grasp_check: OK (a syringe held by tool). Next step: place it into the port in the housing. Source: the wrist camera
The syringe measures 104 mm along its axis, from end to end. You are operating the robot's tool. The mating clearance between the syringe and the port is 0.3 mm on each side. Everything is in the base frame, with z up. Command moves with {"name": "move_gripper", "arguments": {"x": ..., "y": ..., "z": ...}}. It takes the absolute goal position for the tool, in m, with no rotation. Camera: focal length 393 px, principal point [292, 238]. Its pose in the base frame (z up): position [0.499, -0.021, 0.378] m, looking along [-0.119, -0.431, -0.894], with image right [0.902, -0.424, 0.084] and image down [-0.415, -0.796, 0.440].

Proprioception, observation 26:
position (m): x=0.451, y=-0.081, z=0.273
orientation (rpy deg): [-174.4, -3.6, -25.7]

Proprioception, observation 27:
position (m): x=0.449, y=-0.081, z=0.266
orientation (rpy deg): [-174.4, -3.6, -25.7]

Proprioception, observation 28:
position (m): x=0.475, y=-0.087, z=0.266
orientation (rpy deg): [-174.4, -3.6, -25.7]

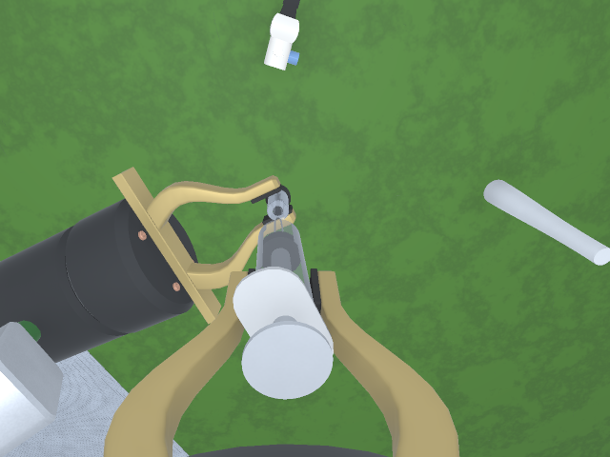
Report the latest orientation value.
[-174.4, -3.6, -25.7]
